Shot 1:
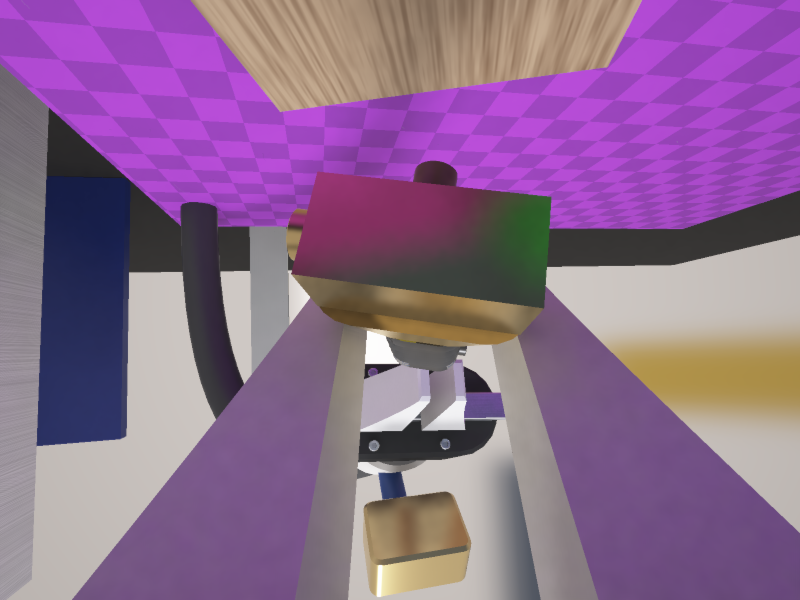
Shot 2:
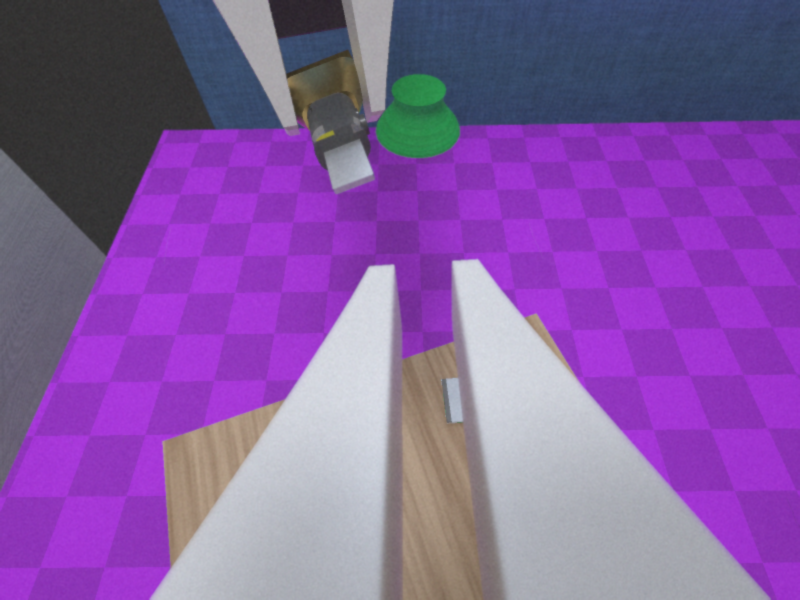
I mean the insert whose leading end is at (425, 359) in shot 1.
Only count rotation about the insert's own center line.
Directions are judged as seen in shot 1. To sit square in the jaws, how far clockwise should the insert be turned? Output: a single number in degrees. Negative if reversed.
-12

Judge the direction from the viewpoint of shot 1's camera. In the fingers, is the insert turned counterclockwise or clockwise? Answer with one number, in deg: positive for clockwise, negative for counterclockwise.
12

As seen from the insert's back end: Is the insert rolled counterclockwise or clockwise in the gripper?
Clockwise
